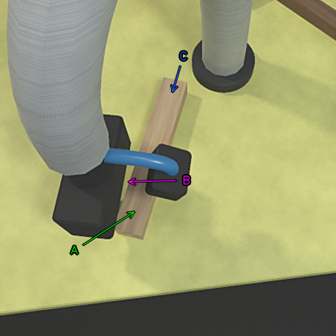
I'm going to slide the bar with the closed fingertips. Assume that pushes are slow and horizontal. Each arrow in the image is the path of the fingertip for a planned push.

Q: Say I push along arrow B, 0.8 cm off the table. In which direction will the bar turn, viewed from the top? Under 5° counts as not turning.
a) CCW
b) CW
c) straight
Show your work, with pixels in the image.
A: The push goes from (175, 180) to (129, 181).
In the image, it goes mostly left.
The center of mass is at (153, 154).
The push's line passes below the center of mass.
Pushing left, below the center of mass, turns it clockwise.
Answer: b
